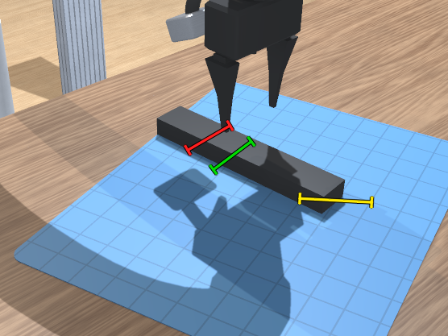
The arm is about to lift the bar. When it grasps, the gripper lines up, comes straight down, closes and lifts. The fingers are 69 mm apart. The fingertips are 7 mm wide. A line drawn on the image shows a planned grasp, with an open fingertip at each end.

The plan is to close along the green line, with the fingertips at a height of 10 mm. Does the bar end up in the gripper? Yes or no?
Yes
